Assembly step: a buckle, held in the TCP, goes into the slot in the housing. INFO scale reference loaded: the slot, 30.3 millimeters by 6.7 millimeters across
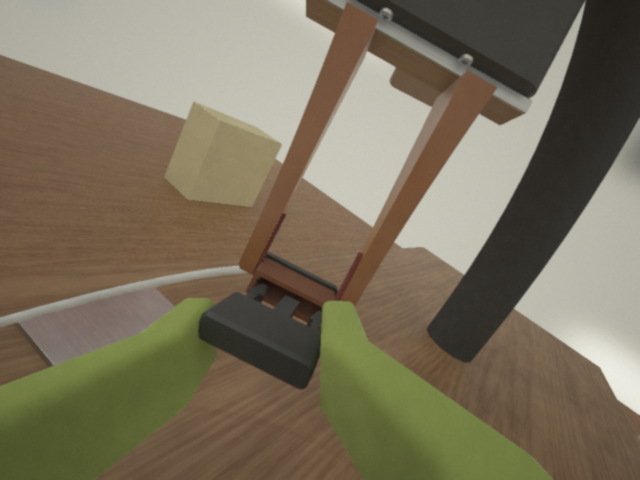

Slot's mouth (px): (290, 300)
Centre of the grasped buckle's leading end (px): (290, 304)
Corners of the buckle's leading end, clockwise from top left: (261, 282), (325, 313), (319, 326), (255, 296)
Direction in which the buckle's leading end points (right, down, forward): [0.17, -0.13, 0.98]
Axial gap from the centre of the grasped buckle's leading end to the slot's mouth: 3 mm
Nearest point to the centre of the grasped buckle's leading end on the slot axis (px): (289, 304)
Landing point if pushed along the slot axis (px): (291, 301)
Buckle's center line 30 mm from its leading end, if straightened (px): (278, 345)
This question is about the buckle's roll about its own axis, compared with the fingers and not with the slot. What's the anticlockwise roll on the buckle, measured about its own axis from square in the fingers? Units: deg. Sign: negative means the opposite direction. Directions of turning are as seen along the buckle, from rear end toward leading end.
-22
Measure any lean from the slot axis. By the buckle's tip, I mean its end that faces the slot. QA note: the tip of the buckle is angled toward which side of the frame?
Right
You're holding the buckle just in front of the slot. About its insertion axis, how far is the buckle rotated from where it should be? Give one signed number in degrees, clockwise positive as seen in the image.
-4°
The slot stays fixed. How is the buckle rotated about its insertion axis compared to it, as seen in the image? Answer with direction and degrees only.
counterclockwise 4 degrees
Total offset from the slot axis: 0 mm
